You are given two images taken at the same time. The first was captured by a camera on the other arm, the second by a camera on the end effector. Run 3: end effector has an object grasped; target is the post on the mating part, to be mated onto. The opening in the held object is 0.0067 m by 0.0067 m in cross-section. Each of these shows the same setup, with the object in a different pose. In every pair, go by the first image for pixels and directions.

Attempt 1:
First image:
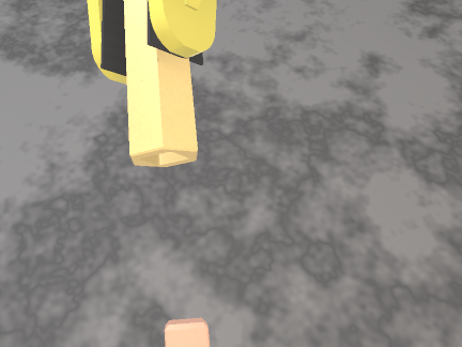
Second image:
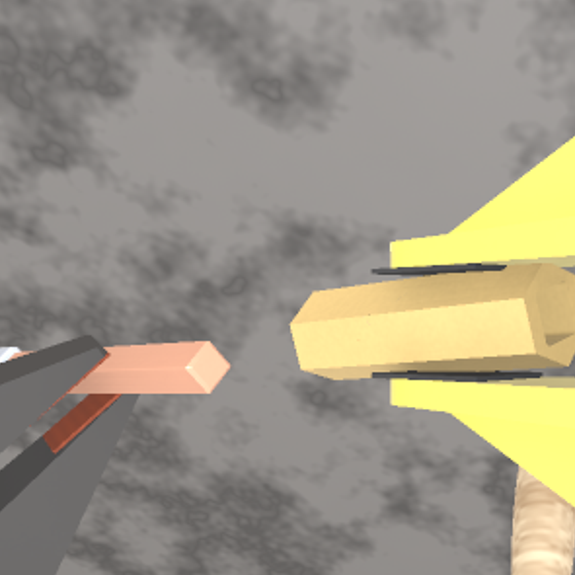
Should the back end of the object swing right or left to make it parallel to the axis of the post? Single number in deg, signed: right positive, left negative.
-0.1
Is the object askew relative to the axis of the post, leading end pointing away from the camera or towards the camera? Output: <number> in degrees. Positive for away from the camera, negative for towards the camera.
-2.4
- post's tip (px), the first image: [185, 321]
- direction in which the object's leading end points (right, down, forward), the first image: [0.07, 0.93, -0.35]

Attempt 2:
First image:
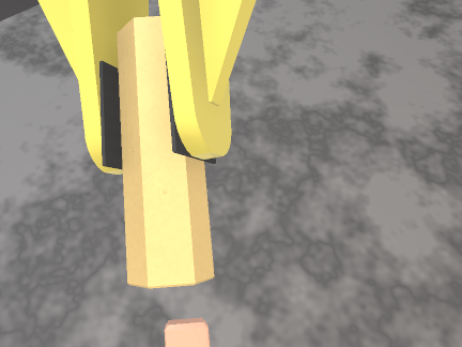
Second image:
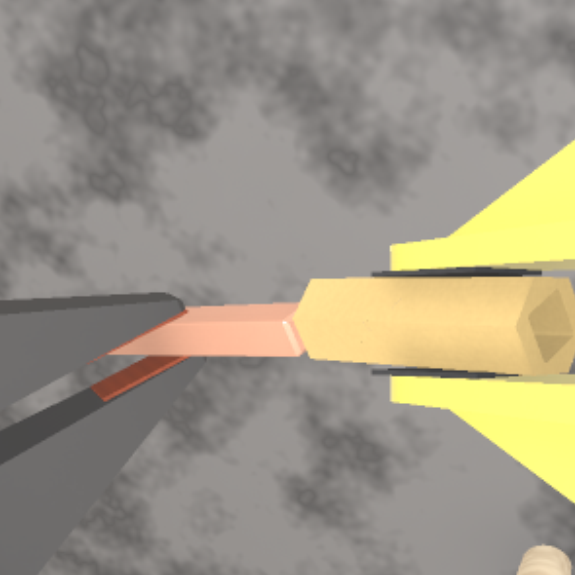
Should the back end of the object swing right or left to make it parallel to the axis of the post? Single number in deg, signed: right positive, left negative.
-0.2
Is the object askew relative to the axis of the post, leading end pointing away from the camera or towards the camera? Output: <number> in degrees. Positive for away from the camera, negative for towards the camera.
4.2
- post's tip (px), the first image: [185, 321]
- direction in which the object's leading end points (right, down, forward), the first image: [0.07, 0.97, -0.24]

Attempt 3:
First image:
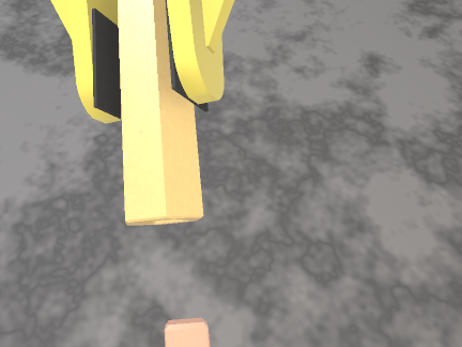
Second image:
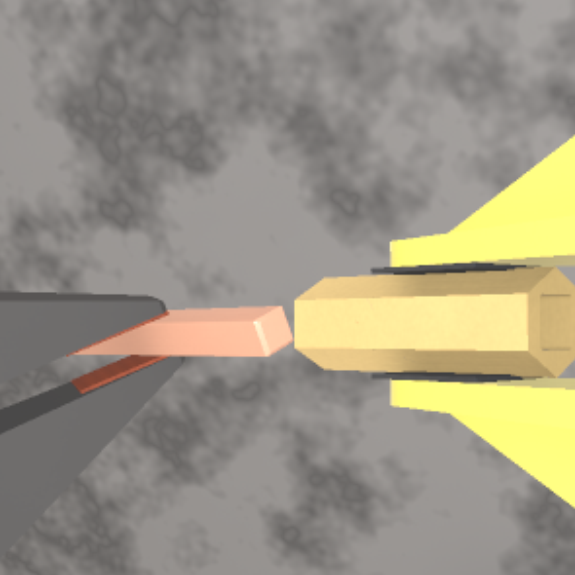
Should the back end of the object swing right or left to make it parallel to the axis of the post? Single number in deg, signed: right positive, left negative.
-0.3
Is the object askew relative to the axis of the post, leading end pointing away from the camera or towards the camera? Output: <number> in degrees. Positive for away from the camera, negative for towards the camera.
0.5
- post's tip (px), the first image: [185, 321]
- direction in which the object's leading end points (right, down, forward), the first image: [0.07, 0.95, -0.31]
